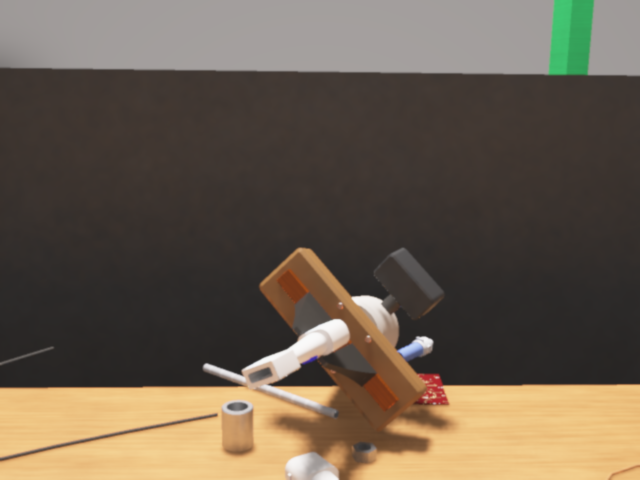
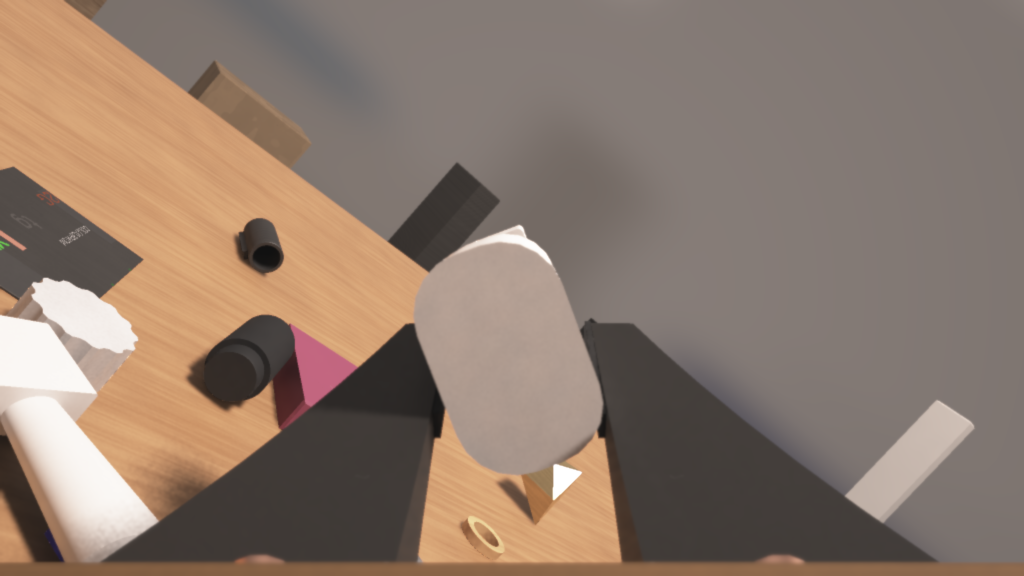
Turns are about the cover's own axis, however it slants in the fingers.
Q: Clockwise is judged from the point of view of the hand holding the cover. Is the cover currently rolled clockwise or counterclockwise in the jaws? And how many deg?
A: Counterclockwise, 20.4 degrees

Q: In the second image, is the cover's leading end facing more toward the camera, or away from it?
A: Away

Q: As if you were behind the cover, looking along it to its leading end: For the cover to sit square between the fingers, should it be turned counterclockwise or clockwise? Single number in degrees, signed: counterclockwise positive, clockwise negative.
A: -20.4
